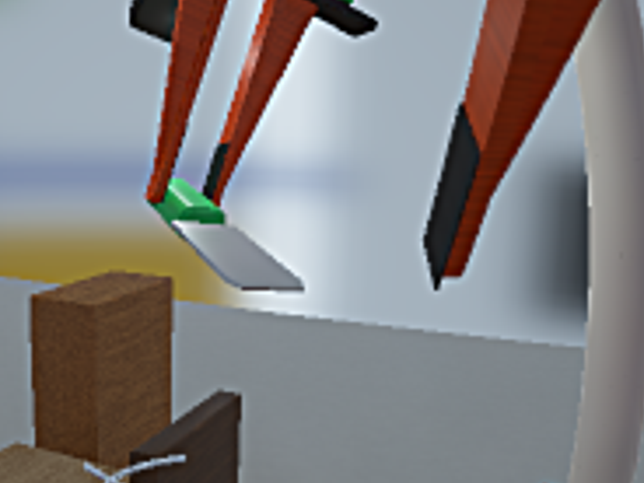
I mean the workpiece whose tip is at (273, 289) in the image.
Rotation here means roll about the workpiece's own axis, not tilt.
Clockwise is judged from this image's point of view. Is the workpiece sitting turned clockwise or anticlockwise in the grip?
Anticlockwise
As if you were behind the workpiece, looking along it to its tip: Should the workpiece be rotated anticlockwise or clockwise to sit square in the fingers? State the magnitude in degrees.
15° anticlockwise
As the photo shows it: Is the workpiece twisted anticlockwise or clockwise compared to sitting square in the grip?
Anticlockwise
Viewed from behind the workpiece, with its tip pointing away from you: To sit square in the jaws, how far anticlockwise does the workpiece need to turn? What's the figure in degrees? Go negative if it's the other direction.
15
